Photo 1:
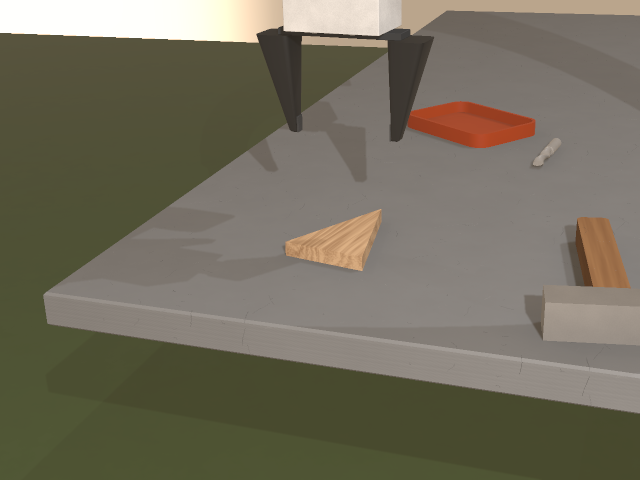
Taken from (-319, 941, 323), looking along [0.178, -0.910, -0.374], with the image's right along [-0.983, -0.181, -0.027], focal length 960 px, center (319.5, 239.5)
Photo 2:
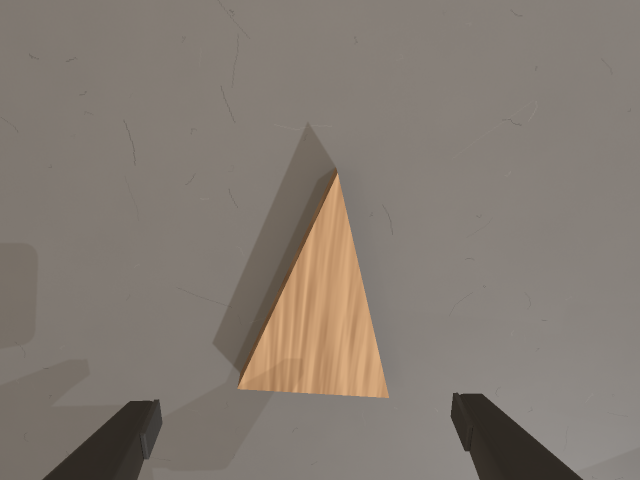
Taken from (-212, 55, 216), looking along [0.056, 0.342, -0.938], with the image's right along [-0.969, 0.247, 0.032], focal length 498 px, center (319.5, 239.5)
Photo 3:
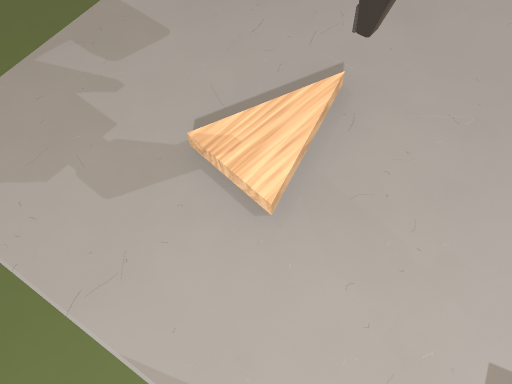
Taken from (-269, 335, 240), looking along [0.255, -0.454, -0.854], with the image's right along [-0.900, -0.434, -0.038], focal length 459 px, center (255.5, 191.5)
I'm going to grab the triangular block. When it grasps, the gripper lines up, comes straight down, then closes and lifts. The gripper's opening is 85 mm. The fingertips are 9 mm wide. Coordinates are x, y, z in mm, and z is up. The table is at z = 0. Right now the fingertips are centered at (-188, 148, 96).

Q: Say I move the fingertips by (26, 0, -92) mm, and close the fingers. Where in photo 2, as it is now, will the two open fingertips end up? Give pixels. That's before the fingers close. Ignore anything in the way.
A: (161, 290) and (343, 287)

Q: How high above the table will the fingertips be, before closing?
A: 4 mm

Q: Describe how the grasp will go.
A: A finger hits the triangular block on the way in.
